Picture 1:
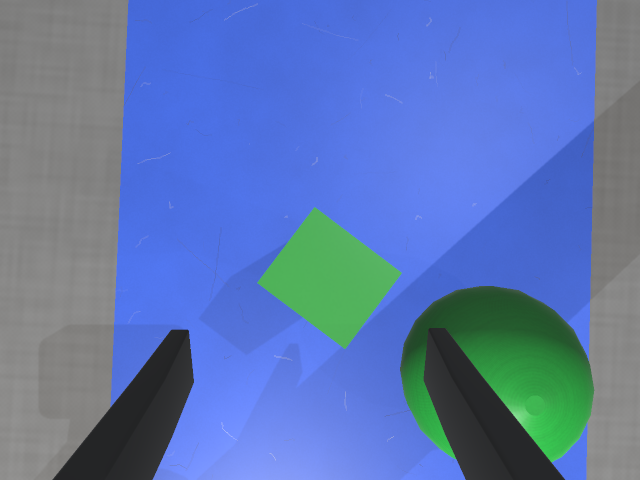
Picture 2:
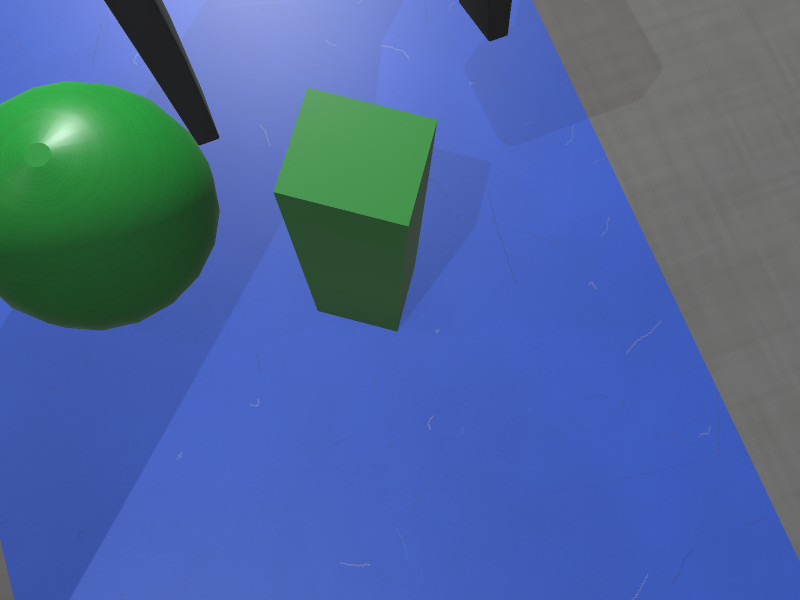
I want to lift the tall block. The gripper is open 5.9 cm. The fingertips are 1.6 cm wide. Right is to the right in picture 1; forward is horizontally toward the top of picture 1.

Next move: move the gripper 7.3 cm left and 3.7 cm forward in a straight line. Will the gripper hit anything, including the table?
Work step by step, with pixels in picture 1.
Path of the gripper's tip: [309, 356] to [16, 209]
Height above the table: 10.4 cm to 10.4 cm
After 1.8 cm, a finger hits the tall block at [362, 325].
Answer: Yes.
